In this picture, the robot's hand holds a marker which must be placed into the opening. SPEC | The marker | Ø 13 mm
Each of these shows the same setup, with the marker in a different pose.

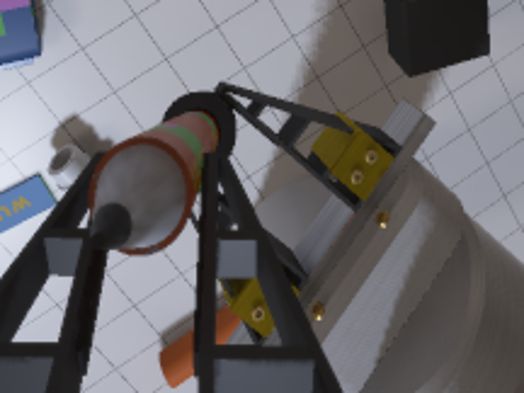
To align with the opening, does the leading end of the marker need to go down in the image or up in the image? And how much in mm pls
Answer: 0.0 mm

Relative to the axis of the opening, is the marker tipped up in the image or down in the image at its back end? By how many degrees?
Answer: 0°

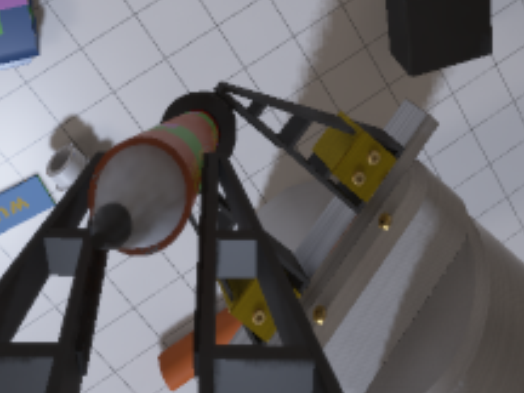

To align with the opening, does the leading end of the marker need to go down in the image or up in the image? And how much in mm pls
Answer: 0.0 mm

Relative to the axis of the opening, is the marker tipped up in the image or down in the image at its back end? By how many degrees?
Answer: 0°

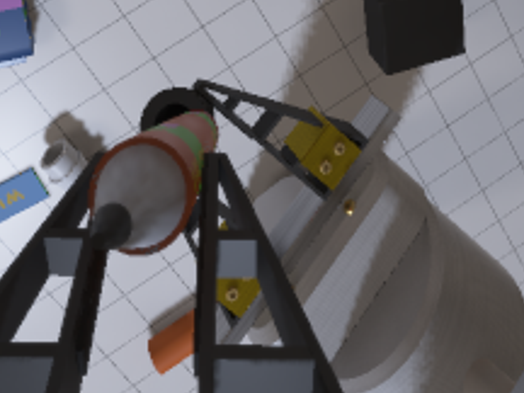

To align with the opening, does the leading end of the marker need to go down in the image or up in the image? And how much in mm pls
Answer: up, 1.2 mm

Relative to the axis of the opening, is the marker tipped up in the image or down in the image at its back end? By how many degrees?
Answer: 0°

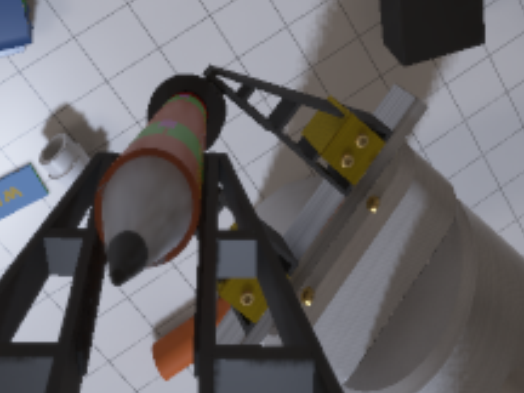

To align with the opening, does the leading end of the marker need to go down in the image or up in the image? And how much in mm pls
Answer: up, 0.1 mm

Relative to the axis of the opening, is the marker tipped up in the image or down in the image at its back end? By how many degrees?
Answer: down, 3°

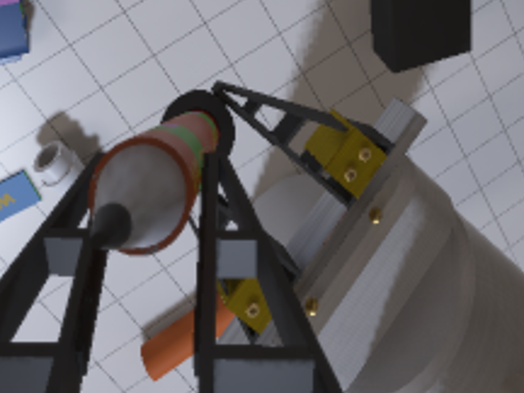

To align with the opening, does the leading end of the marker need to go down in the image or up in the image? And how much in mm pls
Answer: 0.0 mm

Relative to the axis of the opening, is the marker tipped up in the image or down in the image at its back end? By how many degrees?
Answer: up, 1°

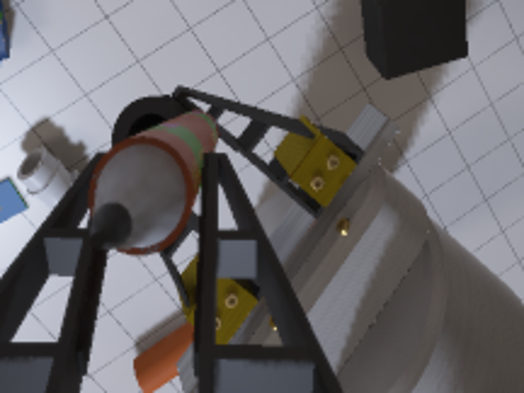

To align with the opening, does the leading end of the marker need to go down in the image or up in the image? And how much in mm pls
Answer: down, 1.1 mm

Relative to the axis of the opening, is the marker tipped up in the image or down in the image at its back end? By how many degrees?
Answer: 0°

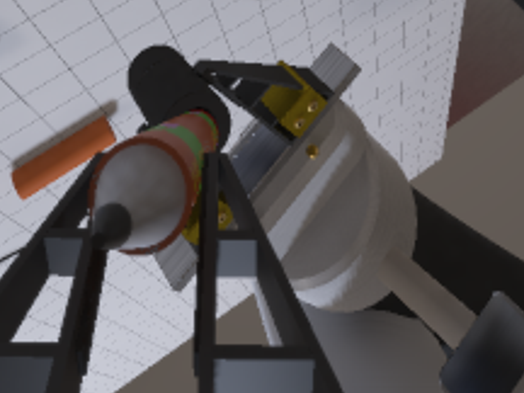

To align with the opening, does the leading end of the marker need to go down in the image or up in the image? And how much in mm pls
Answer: down, 3.0 mm

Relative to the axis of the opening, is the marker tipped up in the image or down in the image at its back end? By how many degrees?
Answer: up, 21°

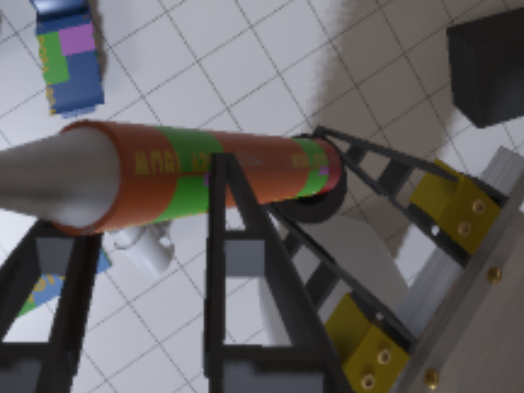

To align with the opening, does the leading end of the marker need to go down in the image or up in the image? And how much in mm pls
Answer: down, 3.2 mm

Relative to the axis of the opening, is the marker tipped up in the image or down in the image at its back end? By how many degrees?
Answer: 0°
